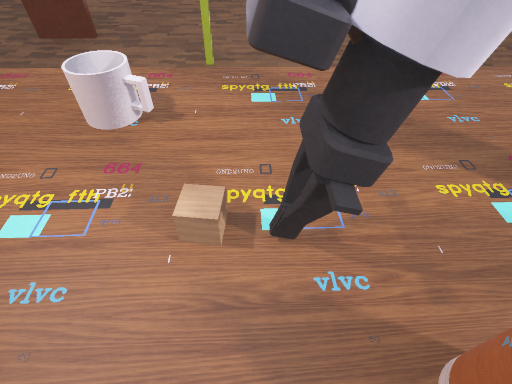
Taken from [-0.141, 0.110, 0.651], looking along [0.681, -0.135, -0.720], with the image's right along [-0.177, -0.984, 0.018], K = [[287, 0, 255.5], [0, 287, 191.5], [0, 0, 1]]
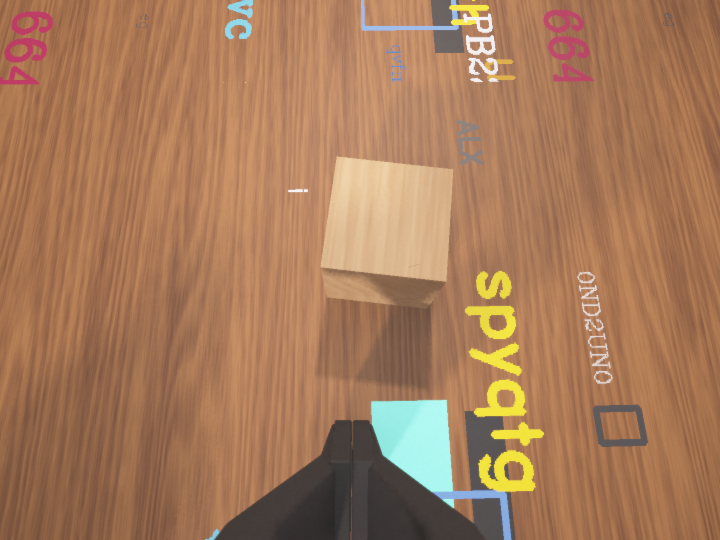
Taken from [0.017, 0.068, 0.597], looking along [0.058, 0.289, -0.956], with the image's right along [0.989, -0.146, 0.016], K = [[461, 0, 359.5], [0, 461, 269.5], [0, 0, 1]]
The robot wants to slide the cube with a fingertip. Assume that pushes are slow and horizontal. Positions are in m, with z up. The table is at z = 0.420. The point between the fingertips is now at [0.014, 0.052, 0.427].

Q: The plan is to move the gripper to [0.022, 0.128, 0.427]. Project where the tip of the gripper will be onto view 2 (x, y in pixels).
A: [344, 249]

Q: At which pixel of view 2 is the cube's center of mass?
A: [385, 238]

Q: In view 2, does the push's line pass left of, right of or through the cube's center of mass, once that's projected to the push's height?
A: Left of it

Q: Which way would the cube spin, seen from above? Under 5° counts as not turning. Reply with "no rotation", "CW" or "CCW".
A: CW

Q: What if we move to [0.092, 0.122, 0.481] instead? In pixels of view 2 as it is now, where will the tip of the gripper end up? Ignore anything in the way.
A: [589, 171]

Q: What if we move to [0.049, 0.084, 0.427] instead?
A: [433, 351]
